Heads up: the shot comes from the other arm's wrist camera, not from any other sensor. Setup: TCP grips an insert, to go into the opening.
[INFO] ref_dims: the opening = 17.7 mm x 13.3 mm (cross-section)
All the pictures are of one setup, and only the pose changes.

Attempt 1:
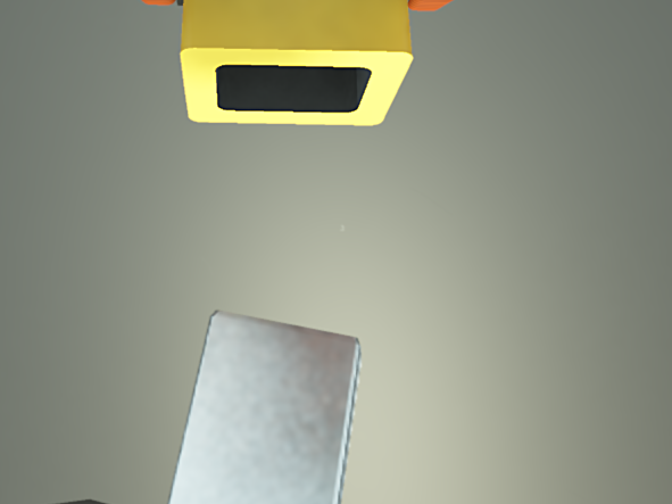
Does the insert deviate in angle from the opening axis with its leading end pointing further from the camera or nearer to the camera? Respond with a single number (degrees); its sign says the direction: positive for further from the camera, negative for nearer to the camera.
1

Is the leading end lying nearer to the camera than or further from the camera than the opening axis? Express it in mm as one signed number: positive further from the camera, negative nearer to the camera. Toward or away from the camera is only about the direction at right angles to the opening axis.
2.6

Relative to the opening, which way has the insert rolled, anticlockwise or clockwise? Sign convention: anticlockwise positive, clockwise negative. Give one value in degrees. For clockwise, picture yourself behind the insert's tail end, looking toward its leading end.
10

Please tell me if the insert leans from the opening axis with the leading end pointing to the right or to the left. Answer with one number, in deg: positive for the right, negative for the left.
11

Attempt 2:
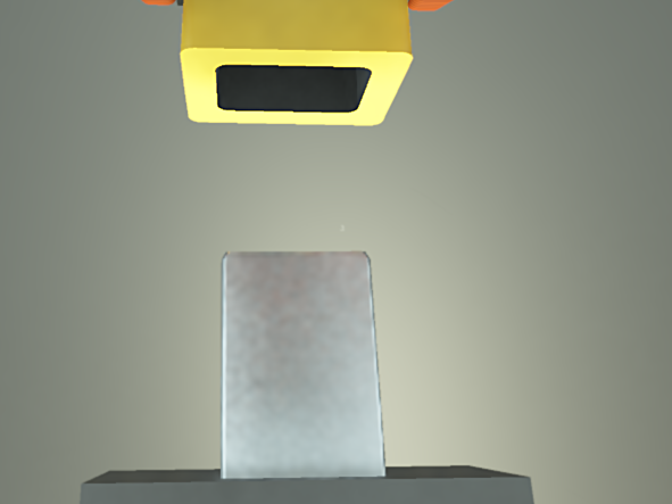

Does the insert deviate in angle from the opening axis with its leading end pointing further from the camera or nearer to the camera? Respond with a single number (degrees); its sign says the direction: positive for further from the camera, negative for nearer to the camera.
0

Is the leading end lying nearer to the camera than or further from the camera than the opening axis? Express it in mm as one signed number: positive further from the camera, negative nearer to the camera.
2.2

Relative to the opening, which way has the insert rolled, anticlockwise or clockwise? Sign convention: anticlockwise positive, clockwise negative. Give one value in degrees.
-1

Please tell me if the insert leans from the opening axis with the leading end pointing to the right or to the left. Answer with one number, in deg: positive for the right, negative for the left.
-1

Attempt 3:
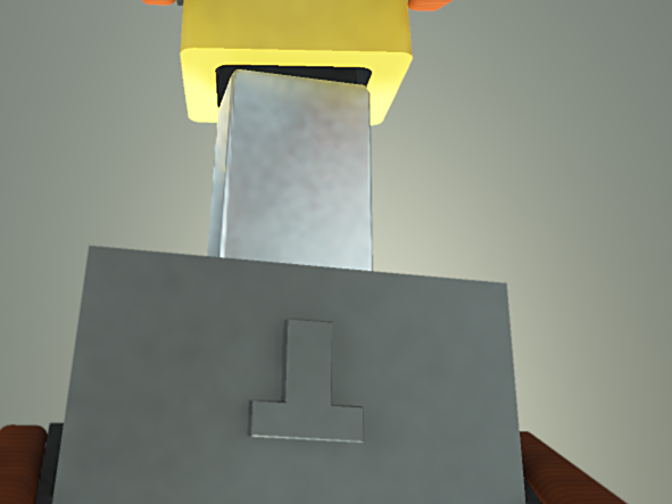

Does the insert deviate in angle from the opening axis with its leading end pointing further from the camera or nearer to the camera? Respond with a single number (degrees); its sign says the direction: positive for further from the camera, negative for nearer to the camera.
0

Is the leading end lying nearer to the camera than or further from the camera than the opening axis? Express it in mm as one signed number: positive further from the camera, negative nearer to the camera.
-2.1

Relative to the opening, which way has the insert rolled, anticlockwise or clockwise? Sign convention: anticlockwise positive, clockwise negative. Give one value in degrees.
-9

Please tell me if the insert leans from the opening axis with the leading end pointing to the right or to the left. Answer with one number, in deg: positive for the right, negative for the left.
2

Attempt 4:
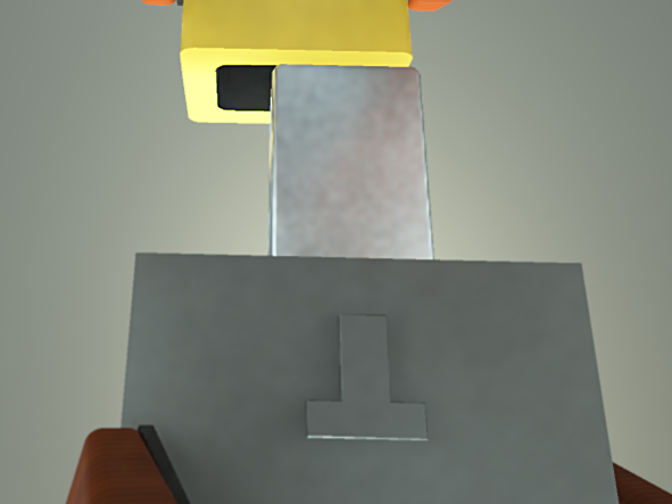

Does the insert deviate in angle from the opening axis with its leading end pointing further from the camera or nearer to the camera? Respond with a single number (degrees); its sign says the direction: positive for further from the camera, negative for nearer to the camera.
0

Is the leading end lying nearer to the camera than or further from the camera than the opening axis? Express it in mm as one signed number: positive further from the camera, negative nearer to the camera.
-4.2

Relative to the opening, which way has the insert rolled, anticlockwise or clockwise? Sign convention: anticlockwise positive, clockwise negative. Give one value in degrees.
1

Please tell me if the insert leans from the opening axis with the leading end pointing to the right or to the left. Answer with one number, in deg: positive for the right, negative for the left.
1

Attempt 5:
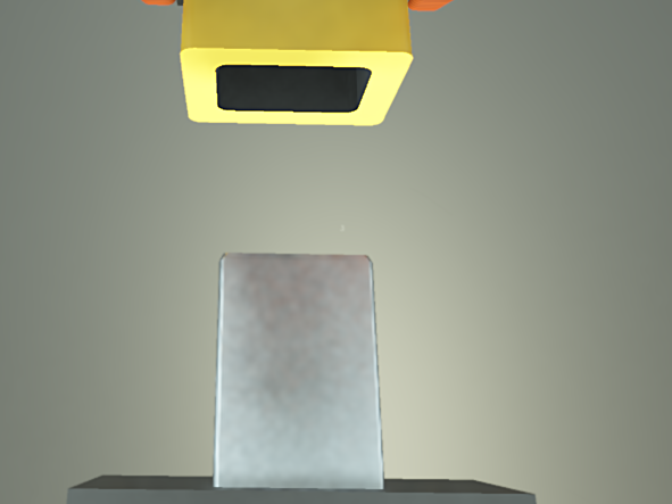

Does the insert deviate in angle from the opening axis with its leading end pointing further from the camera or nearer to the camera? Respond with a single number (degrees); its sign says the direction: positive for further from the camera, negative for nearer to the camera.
0

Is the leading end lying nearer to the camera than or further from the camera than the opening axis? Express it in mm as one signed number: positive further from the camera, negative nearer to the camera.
0.0

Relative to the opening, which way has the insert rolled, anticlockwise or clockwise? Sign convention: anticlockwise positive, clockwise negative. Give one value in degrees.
0

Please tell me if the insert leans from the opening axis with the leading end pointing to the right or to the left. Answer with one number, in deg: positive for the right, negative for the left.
0

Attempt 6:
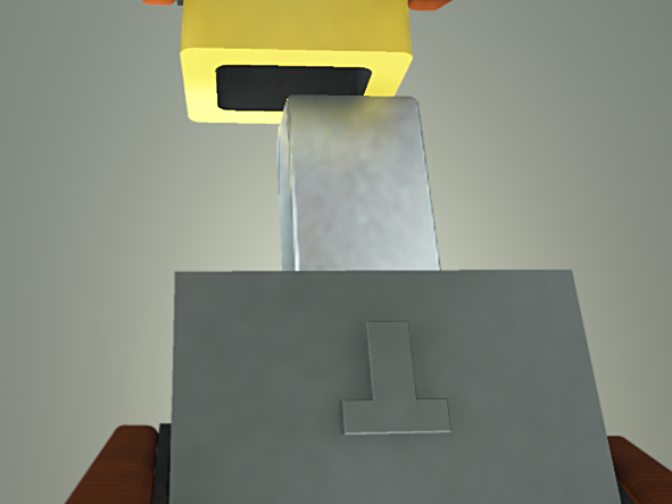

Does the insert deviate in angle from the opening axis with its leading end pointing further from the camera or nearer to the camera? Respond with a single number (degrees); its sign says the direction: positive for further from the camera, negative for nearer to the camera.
2

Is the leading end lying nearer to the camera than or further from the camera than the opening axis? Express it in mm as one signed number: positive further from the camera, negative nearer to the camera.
3.9

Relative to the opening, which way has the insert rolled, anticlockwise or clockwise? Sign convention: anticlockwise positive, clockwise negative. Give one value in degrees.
-3

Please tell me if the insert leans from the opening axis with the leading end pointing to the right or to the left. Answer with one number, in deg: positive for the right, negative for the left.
-2

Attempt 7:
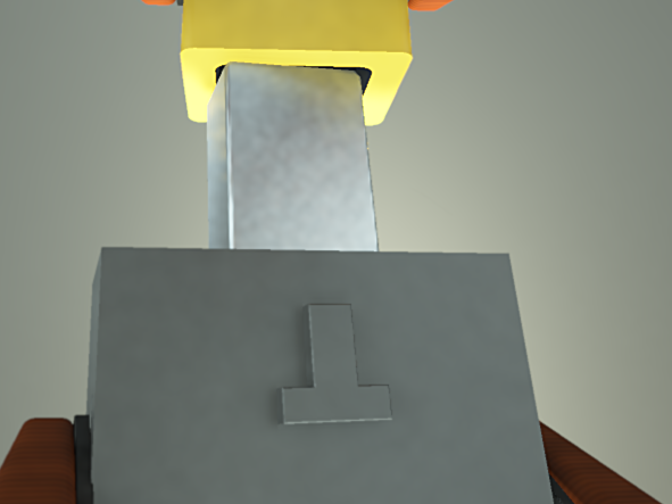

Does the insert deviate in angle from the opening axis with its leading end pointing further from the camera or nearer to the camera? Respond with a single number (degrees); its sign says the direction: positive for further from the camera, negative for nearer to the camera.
0

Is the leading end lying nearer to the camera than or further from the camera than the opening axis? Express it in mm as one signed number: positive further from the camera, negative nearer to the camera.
-2.4

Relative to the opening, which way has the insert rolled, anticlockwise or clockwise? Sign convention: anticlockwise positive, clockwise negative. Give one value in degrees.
-12

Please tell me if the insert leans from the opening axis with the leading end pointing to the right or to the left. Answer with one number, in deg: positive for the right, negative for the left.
-3

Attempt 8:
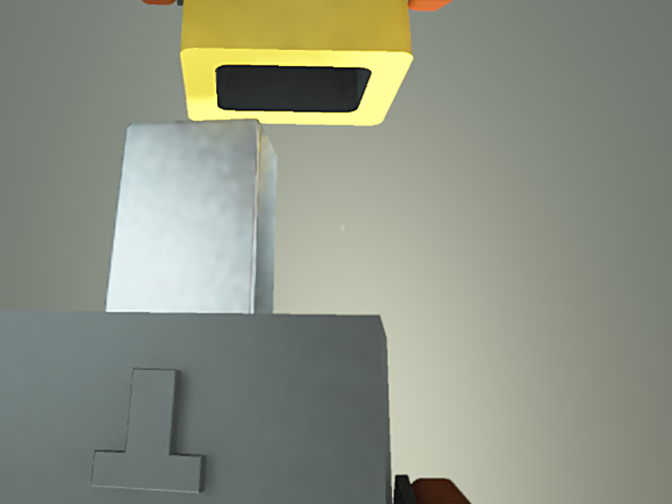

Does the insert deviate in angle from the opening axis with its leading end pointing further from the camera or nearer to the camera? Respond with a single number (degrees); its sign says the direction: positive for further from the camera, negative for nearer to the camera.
0

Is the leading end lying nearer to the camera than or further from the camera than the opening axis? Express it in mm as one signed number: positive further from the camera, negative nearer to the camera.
0.7

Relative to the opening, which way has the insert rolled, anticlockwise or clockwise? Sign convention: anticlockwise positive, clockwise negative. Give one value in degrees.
13

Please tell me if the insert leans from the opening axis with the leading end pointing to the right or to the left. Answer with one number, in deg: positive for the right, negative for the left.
2
